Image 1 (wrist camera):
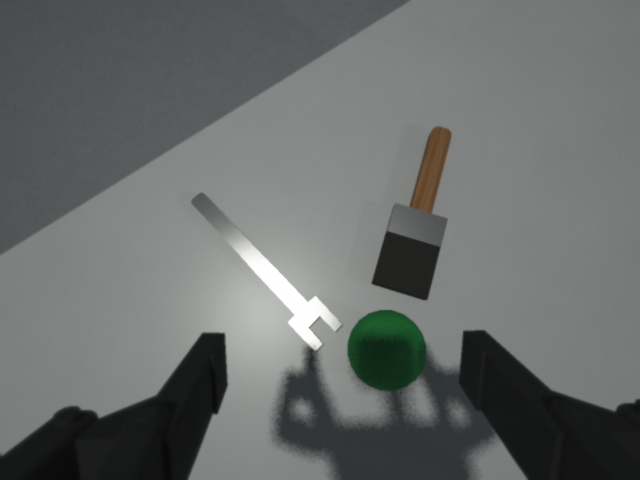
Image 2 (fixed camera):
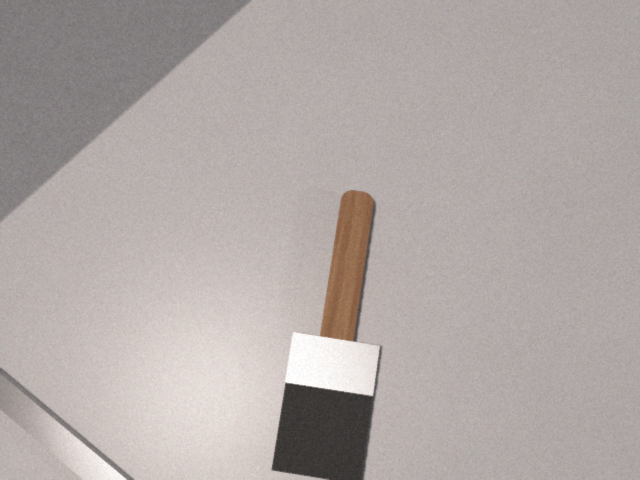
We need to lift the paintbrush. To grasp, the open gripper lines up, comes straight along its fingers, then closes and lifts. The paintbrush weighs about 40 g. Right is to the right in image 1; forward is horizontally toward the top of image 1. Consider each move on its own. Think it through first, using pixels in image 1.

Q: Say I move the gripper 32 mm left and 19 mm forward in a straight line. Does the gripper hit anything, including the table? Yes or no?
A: Path of the gripper's tip: [344, 358] to [241, 295]
Height above the table: 212 mm to 212 mm
Nothing is in the way.
Answer: No

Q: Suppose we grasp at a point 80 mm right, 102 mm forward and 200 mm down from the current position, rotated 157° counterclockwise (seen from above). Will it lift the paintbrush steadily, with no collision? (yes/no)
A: Open fingertips: [379, 201] and [457, 232]
Their height above the table: 12 mm
Way in: clear.
The fingers overlap it by 5 mm from their tips.
Width at the pads: 45 mm
Once gripped, the pads press on it about 5° from head-on.
Weight: about 40 g
Center of mass: [417, 221]
The pads can hold that.
Answer: yes

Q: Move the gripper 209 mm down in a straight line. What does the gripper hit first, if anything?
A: Path of the gripper's tip: [344, 358] to [323, 340]
Height above the table: 212 mm to 3 mm
After 151 mm, a finger hits the ball at [388, 353].
Answer: The ball

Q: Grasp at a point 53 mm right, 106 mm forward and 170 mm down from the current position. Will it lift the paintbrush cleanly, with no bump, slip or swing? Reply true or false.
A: Open fingertips: [347, 201] and [438, 201]
Their height above the table: 42 mm
Way in: clear.
Between the pads: nothing. They close 28 mm short of it.
Answer: false

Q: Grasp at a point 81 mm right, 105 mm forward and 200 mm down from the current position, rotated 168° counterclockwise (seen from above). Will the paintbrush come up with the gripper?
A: Open fingertips: [377, 204] and [459, 221]
Their height above the table: 12 mm
Way in: clear.
The fingers overlap it by 4 mm from their tips.
Width at the pads: 45 mm
Once gripped, the pads press on it about 5° from head-on.
Weight: about 40 g
Center of mass: [417, 221]
The pads can hold that.
Answer: Yes

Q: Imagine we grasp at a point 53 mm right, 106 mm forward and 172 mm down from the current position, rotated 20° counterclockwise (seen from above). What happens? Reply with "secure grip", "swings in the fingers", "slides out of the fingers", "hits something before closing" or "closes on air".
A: Open fingertips: [350, 216] and [433, 186]
Their height above the table: 40 mm
Way in: clear.
Between the pads: nothing. They close 25 mm short of it.
Answer: closes on air
